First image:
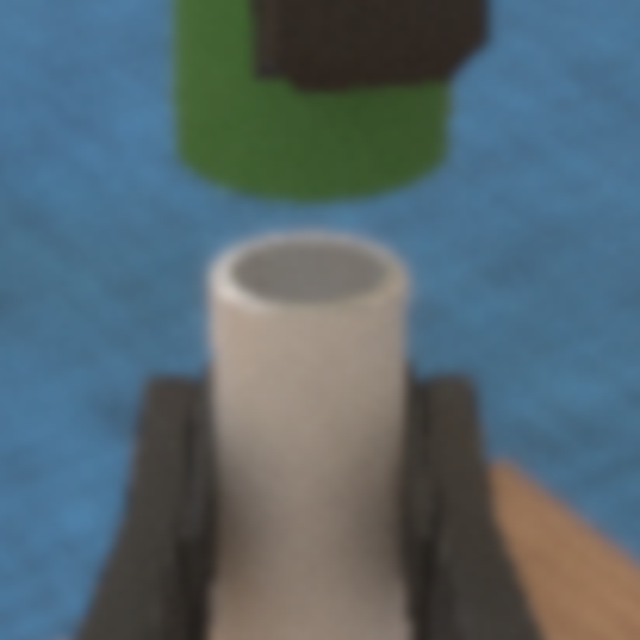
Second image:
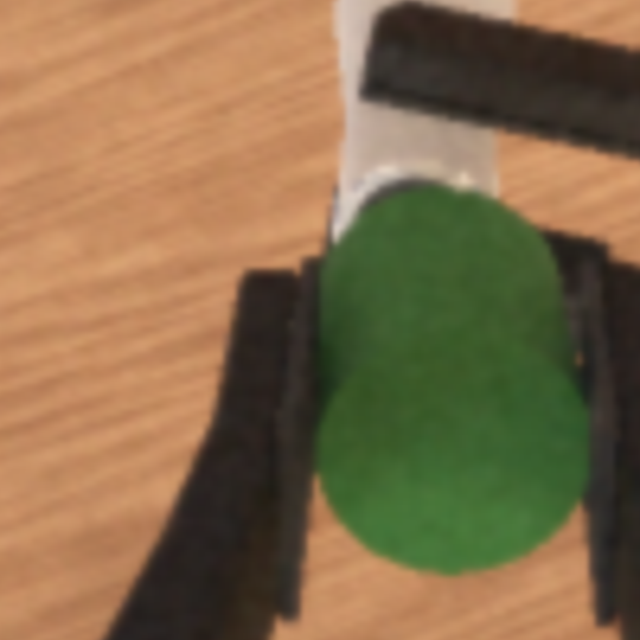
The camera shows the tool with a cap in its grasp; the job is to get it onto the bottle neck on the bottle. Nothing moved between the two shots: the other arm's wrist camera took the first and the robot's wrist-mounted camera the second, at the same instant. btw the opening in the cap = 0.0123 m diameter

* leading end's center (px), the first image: [311, 146]
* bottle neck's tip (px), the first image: [308, 270]
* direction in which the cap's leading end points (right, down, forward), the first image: [-0.01, 0.92, 0.40]
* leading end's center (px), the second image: [438, 296]
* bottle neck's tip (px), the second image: [416, 239]
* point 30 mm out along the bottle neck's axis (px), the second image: [406, 479]
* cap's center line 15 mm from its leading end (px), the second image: [451, 416]
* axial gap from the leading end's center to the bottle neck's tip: 8.0 mm
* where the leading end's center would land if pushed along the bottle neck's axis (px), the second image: [439, 241]
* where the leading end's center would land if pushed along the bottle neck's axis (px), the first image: [312, 281]
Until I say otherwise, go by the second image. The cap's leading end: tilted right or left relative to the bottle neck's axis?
left
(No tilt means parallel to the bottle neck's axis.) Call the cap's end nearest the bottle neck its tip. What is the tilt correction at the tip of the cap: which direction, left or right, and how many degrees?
Right, 3°
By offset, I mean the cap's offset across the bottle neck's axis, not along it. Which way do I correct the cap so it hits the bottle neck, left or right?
left
